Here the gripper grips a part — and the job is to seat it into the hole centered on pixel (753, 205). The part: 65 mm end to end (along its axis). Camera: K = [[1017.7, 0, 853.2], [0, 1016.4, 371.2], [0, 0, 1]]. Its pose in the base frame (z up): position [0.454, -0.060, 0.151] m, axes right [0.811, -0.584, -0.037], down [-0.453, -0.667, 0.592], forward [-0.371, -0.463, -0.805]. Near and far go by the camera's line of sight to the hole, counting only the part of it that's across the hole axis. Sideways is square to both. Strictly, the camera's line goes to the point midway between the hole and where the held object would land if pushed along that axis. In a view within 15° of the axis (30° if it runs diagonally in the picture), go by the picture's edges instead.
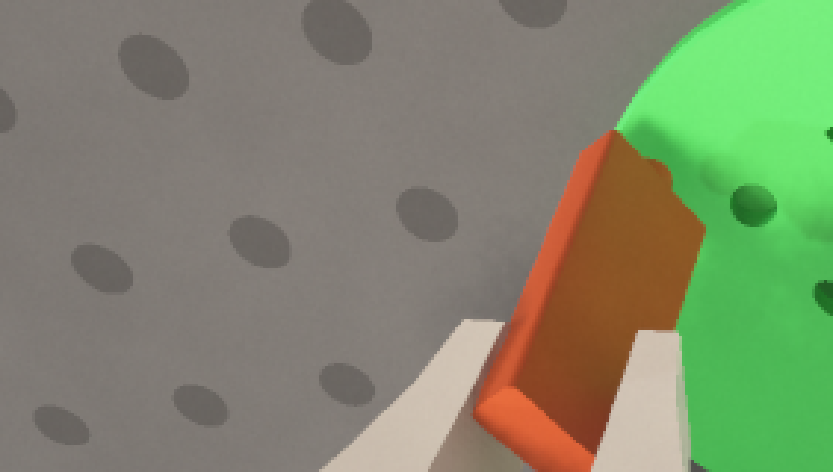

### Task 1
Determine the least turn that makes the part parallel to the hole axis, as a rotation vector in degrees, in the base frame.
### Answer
[0, -4, 0]
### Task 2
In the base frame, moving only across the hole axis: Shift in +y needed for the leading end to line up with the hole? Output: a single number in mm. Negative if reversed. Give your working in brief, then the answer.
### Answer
Move right ≈ 16.0 mm, along [0.53, -0.85, 0.00]
Move away from the camera ≈ 0.7 mm, along [-0.85, -0.53, 0.00]
y: 16.0 × -0.85 + 0.7 × -0.53 = -14.0 mm
Answer: -14.0
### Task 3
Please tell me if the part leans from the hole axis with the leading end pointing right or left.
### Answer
left
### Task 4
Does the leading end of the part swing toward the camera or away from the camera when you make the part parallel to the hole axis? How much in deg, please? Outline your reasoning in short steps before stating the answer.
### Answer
Leading end at (649, 179)
50 mm back along its center line: (582, 365)
If it were straight, that would be at (559, 379)
The difference has a component of 20.0 px toward the camera
At about 7.01 px/mm, that's 20.0 / 7.01 = 2.9 mm
Its back end leans asin(2.9 / 50) = 3° that way, so its leading end points away from the camera
Answer: toward, 3°
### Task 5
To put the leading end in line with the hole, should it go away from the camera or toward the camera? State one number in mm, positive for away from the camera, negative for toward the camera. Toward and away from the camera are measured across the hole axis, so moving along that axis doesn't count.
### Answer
0.7
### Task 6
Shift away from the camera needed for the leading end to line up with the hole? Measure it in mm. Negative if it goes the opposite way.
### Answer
0.7
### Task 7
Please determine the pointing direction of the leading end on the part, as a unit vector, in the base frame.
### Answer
[-0.07, 0.00, -1.00]
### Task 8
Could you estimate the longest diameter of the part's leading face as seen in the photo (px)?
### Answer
49 px
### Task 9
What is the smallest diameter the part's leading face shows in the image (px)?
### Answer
43 px
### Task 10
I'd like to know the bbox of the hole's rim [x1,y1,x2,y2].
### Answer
[729, 183, 777, 227]
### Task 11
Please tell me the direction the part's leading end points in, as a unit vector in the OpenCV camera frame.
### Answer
[-0.02, -0.56, 0.83]
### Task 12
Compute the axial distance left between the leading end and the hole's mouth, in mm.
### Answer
5.2 mm
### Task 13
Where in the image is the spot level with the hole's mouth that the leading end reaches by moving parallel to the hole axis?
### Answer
(656, 165)
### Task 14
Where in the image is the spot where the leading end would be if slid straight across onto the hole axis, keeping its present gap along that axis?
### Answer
(749, 221)
